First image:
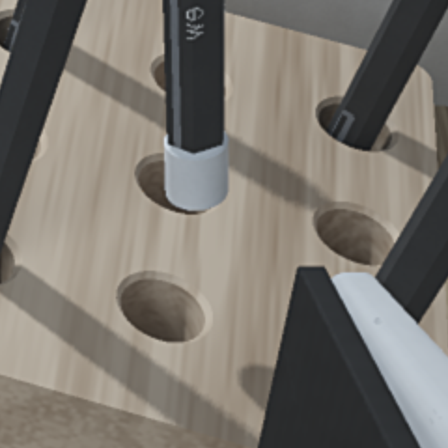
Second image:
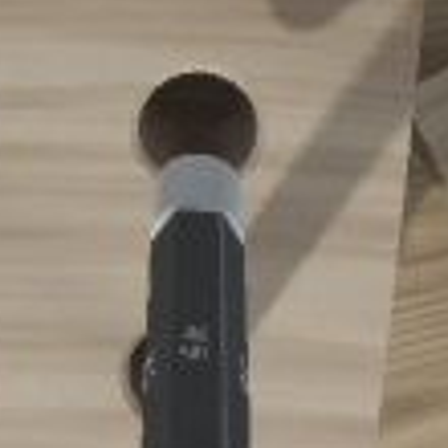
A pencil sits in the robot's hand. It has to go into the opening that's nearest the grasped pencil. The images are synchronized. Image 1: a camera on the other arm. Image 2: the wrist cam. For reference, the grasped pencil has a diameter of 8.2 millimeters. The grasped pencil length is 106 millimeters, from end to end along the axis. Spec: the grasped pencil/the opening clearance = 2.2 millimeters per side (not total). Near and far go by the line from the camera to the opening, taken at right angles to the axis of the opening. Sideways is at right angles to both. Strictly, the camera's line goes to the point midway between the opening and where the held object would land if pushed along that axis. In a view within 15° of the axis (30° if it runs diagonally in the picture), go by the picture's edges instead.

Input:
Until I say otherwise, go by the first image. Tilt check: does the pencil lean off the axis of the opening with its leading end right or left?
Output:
Right
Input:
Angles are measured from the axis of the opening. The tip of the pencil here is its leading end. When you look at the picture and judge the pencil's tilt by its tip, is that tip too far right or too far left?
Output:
The tip is too far right.
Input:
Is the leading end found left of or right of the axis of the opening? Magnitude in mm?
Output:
Left, 2 mm
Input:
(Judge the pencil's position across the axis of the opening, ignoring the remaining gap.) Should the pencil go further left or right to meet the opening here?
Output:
right
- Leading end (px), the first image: (196, 196)
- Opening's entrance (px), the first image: (164, 306)
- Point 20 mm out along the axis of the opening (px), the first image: (210, 207)
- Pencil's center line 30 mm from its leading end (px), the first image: (194, 10)
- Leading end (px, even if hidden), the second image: (197, 185)
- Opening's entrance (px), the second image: (198, 129)
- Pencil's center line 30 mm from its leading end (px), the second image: (196, 372)
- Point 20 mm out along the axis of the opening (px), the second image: (198, 160)
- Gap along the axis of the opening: 21 mm
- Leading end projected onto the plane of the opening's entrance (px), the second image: (197, 149)
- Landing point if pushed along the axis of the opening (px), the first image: (149, 302)
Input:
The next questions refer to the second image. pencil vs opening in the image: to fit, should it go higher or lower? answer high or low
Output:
high
